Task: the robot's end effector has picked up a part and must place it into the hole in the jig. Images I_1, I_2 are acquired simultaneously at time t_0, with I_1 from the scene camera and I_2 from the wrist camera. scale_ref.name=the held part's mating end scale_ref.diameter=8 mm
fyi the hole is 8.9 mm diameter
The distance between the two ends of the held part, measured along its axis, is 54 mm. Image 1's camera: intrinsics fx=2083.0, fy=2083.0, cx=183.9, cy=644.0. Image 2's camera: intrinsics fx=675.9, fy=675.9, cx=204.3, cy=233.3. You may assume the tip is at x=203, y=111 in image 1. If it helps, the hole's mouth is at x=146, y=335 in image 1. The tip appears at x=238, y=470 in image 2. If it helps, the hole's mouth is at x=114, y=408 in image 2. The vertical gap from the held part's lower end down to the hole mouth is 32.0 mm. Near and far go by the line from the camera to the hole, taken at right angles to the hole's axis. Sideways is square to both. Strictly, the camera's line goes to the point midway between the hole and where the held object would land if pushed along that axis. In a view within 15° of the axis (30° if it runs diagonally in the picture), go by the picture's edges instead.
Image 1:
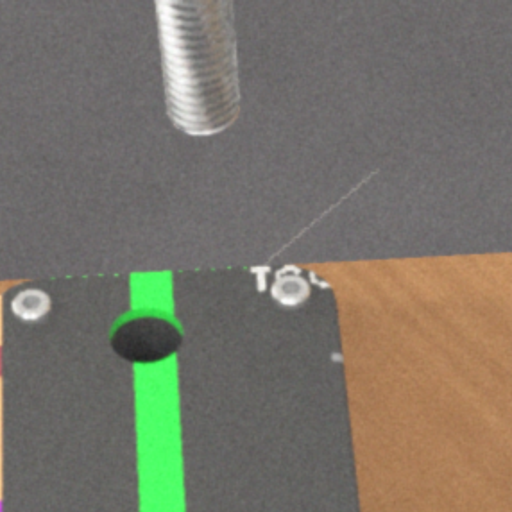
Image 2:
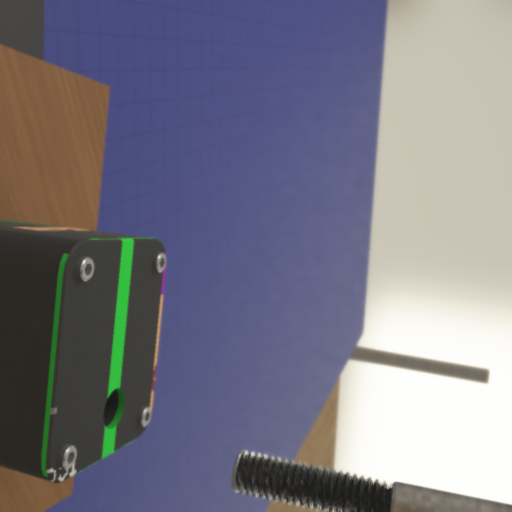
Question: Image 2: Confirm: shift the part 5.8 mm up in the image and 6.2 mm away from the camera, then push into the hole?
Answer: Not yet. Tilt the part's tail end 2° down in the image, pivoting on its tip. Then make that move, and slide it straight in.
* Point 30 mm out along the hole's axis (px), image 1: x=133, y=150
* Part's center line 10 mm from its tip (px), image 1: x=197, y=40
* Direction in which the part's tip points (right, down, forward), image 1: [0.07, 0.51, 0.85]
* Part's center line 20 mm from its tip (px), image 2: x=345, y=493
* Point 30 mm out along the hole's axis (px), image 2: x=243, y=439
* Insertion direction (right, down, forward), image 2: [-0.92, -0.11, 0.39]
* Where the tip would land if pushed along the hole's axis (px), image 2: x=93, y=432
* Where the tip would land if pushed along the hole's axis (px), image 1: x=209, y=311
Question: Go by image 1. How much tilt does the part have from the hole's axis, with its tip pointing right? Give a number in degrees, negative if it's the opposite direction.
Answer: +3
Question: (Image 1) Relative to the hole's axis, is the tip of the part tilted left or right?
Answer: Right
